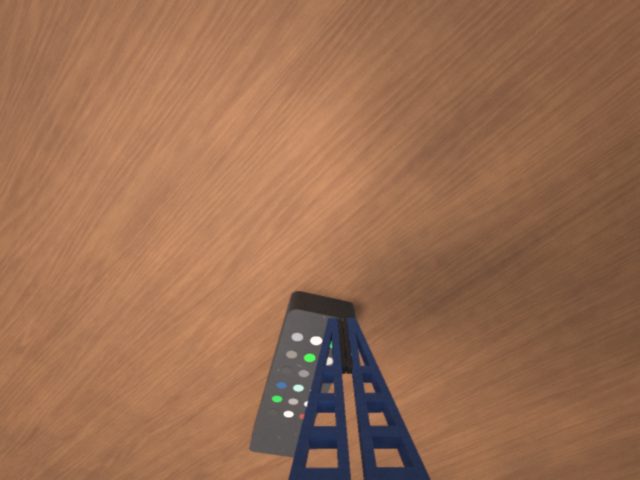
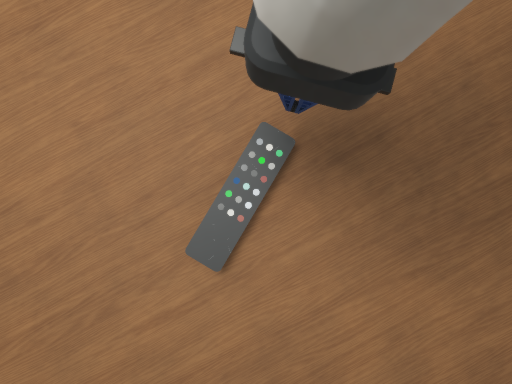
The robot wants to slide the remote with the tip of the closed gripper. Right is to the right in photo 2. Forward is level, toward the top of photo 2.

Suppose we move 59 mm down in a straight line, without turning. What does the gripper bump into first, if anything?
The table
